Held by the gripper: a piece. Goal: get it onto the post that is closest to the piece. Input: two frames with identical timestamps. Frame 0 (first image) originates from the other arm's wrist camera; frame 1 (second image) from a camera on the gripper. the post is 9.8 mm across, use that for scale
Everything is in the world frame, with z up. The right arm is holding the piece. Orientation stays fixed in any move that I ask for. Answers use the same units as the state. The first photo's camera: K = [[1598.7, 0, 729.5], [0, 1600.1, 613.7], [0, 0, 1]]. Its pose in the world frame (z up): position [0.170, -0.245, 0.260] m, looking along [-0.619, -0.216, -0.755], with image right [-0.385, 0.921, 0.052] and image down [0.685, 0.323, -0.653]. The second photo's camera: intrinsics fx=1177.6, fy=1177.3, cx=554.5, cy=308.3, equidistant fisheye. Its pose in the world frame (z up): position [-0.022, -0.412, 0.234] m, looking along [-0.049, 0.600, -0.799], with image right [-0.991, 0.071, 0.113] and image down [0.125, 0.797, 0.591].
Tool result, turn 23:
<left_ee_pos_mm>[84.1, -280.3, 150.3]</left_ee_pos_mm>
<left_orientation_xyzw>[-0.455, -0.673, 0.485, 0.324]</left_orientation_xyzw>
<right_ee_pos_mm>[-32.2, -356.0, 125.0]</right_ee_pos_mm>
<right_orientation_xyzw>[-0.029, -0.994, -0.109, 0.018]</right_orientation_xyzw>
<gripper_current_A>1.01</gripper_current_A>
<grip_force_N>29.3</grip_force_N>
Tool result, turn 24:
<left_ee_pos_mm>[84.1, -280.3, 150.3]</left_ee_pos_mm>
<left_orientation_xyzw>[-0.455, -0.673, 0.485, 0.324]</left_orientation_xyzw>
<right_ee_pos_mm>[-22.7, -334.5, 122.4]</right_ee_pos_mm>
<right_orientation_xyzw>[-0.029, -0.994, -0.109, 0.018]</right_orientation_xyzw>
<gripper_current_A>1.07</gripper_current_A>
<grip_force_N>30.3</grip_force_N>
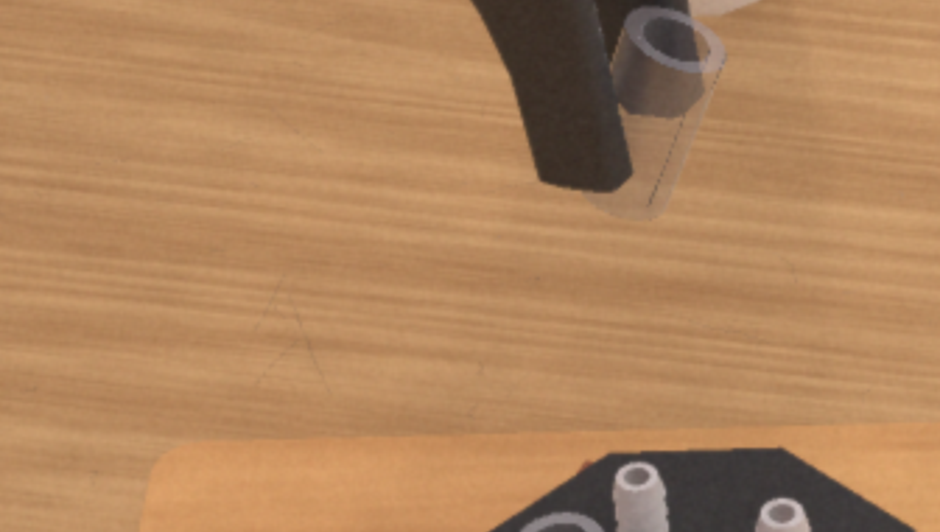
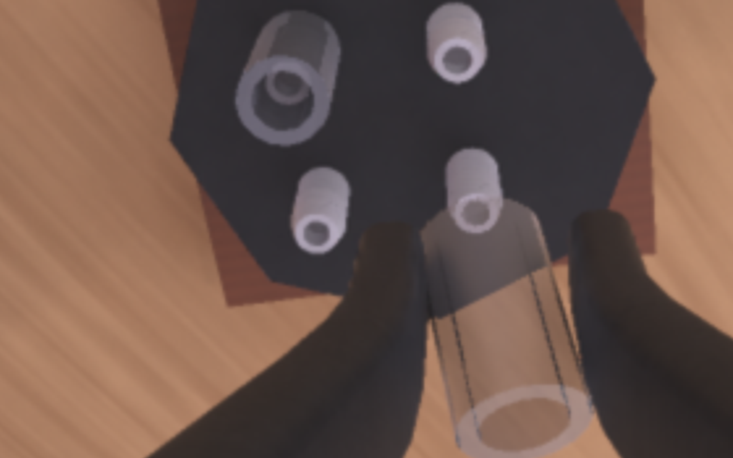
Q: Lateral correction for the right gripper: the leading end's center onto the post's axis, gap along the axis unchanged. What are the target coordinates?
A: [-22.4, -337.4, 122.1]
